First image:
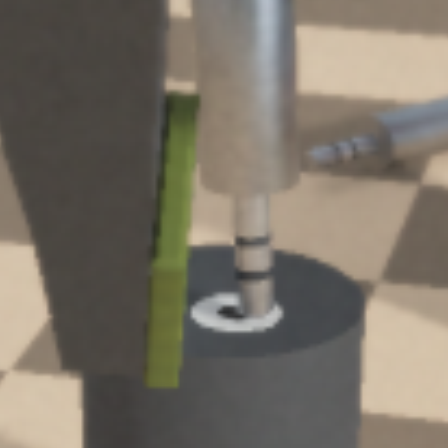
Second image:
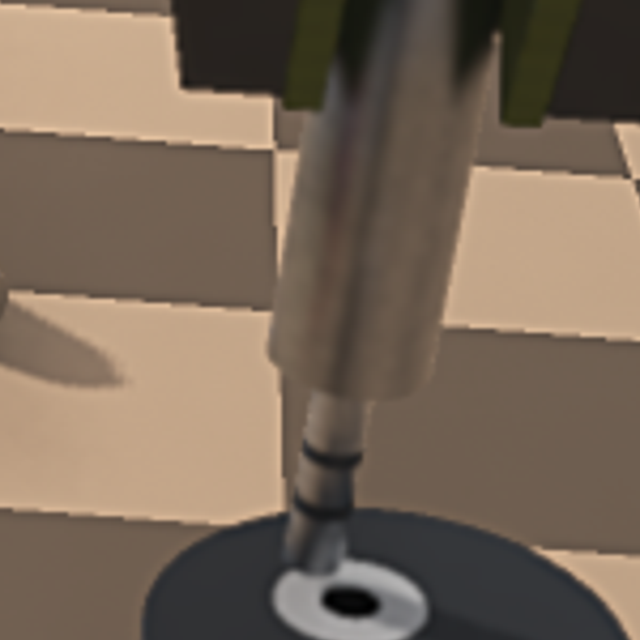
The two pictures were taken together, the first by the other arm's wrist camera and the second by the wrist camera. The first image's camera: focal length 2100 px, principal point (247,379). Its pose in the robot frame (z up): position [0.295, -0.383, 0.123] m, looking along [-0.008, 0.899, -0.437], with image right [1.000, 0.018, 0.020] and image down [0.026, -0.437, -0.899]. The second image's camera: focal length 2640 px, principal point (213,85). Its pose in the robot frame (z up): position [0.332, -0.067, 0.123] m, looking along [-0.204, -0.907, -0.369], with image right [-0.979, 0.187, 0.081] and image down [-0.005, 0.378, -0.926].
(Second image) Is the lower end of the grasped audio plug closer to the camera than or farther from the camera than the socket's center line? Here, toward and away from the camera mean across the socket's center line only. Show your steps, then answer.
The second image: tip at (311,567), socket at (350,603)
The first image: tip at (255,314), socket at (236,312)
Let g be the gap along the axis, d the offset away from the second image's camera, and s the offset to the right in the second image
s ≈ -2.5 mm
In the second image it looks 1.7 mm out along the axis: 0.84 g + 0.54 d + 0.01 s = 1.7
In the first image it looks -0.1 mm out along the axis: 0.91 g - 0.39 d + 0.12 s = -0.1
Solving: g = 1.0 mm, d = 1.7 mm
Final answer: Farther
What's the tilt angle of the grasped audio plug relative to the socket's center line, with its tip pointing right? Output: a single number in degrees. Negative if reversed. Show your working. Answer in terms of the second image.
Tip at (311,567)
30 mm back along its center line: (395,103)
If it were straight, that would be at (363,99)
The difference has a component of 32.5 px right
At about 18.21 px/mm, that's 32.5 / 18.21 = 1.8 mm
Its tail end leans asin(1.8 / 30) = 3° that way, so its tip points left
Final answer: -3
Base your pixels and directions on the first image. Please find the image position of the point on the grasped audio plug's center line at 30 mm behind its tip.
(243,14)
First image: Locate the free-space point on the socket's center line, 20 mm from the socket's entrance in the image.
(240,120)
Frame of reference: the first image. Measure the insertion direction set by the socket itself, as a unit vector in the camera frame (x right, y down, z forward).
[-0.02, 0.90, 0.44]
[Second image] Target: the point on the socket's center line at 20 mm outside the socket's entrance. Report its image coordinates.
(386,297)
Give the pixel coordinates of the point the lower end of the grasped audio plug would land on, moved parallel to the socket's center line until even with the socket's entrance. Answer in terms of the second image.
(309,581)
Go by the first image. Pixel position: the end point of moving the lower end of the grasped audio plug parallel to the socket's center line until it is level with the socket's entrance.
(255,323)
